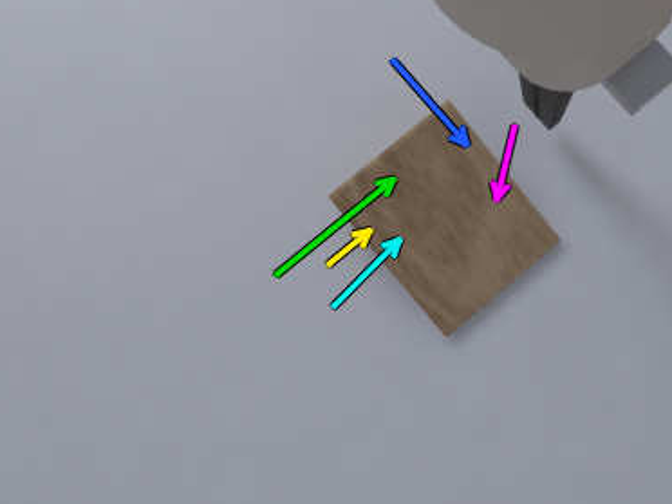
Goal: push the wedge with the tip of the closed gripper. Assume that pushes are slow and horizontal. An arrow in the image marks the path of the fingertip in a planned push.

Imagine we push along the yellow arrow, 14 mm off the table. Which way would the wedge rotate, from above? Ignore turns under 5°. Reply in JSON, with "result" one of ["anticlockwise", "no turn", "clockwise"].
{"result": "no turn"}
